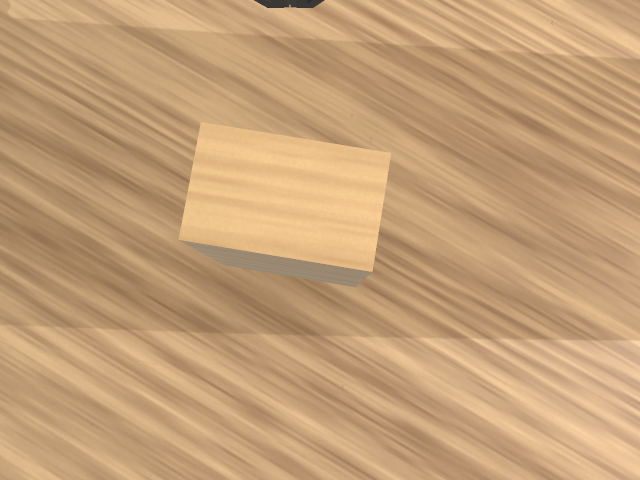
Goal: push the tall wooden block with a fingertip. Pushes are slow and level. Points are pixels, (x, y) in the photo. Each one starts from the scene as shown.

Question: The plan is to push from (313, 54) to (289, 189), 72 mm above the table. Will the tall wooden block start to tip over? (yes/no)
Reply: yes

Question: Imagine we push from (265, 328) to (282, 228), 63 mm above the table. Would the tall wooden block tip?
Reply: Yes
